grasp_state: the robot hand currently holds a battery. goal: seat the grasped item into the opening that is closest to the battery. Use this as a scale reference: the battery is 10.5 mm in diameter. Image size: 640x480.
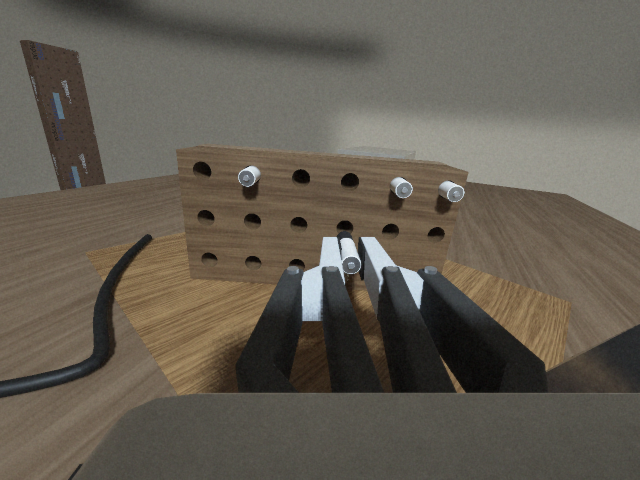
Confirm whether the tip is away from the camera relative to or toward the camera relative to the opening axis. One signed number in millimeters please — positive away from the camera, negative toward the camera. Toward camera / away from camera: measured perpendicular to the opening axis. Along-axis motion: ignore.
2.1
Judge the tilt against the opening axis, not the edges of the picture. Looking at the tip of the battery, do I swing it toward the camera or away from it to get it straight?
Toward
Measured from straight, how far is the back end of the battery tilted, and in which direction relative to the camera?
3°, toward the camera
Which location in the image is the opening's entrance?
[344, 228]
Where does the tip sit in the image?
[344, 238]
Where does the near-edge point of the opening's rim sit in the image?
[343, 220]
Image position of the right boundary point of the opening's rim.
[353, 226]
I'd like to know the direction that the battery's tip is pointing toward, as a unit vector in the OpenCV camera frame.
[0.00, -0.32, 0.95]
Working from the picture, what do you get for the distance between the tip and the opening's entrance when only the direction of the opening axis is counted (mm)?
13.1
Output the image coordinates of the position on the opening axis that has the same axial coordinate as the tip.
[346, 235]
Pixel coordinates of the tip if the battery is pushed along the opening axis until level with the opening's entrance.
[342, 231]
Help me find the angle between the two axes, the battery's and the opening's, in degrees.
3
